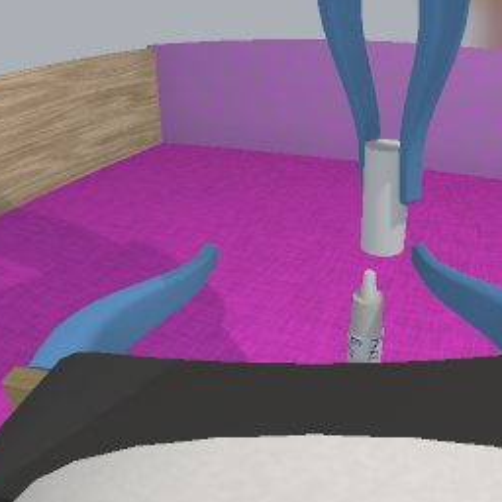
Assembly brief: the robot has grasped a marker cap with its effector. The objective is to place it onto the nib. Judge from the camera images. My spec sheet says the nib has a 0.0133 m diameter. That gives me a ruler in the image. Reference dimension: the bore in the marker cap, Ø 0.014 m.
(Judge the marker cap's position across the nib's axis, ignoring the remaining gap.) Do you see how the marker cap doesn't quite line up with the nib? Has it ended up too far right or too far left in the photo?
It's ended up too far right.

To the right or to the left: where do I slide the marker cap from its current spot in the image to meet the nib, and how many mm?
To the left, 4.1 mm

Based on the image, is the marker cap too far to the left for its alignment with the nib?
No

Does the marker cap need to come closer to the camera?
Yes.
